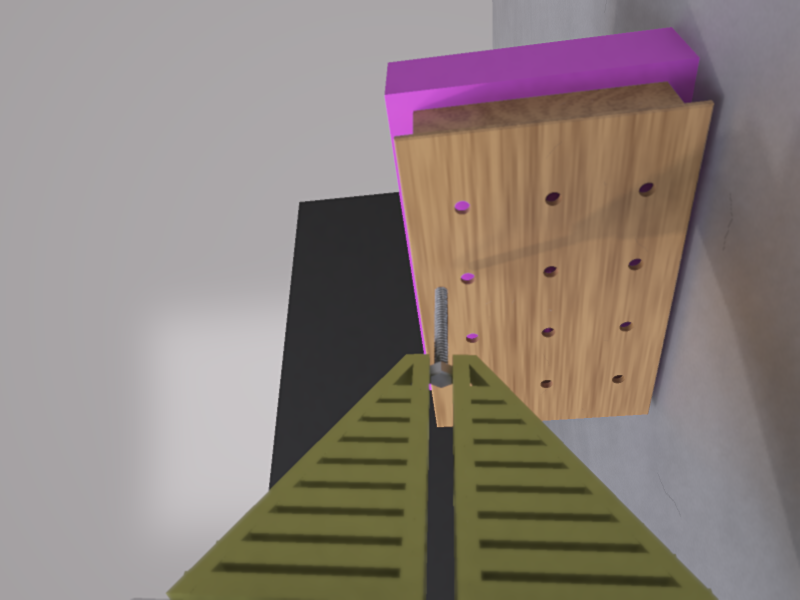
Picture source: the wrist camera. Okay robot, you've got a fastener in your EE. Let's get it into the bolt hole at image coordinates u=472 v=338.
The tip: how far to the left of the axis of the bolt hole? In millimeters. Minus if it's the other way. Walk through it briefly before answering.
Tip at [441, 290], bolt hole at [472, 338]
Gap along the axis ≈ 5.8 mm
Pushed straight in, it lands at [440, 274]
Its miss has a component of 27.5 px to the left
Scale that way ≈ 4.03 px/mm
Offset = 27.5 / 4.03 = 6.8 mm
Answer: 6.8

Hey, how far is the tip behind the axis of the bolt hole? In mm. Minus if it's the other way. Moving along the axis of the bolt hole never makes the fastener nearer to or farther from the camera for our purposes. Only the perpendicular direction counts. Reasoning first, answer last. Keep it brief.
Tip at [441, 290], bolt hole at [472, 338]
Gap along the axis ≈ 5.8 mm
Pushed straight in, it lands at [440, 274]
Its miss has a component of 65.2 px toward the viewer
Scale that way ≈ 2.96 px/mm
Offset = 65.2 / 2.96 = 22.0 mm
Answer: -22.0

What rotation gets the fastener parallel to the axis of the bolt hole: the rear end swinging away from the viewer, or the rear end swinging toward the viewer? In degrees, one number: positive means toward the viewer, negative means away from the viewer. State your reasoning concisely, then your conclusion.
If it were straight, the fastener would be seen about 41° from end-on
It's seen about 42° from end-on
Its rear end leans 42 - 41 = 1° away from the viewer, so its tip points toward the viewer
Answer: 1

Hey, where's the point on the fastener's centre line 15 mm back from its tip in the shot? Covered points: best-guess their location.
[441, 337]

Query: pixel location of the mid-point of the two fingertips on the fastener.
[441, 361]

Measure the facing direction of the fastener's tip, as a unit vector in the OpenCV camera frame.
[0.05, -0.67, 0.74]

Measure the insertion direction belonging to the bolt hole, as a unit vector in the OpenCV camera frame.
[0.02, -0.66, 0.75]

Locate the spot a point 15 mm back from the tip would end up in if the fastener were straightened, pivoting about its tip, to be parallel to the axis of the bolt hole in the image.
[443, 336]
